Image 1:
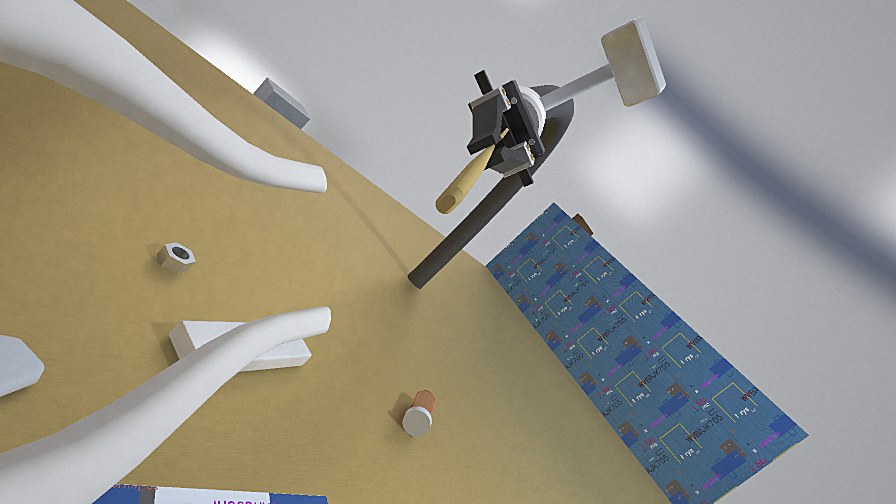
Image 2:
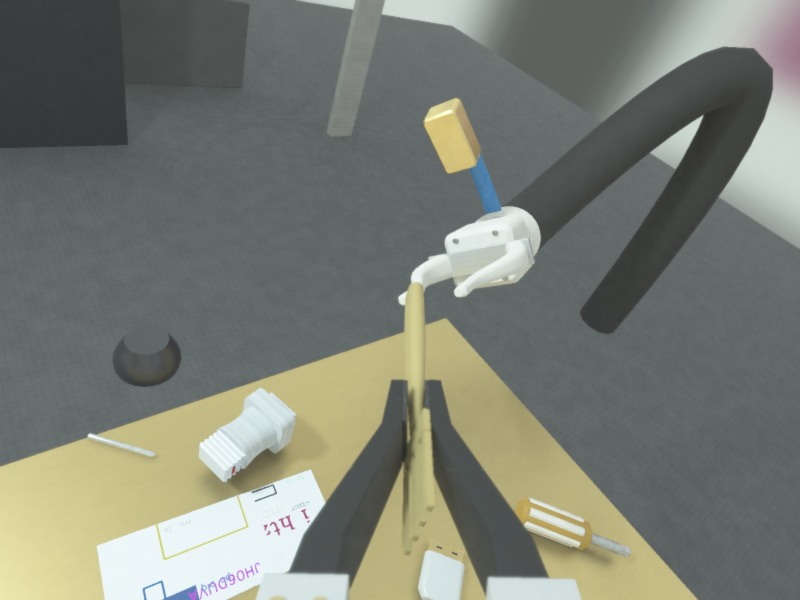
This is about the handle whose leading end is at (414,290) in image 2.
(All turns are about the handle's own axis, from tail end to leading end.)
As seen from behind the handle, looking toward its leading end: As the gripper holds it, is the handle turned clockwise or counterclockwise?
Clockwise
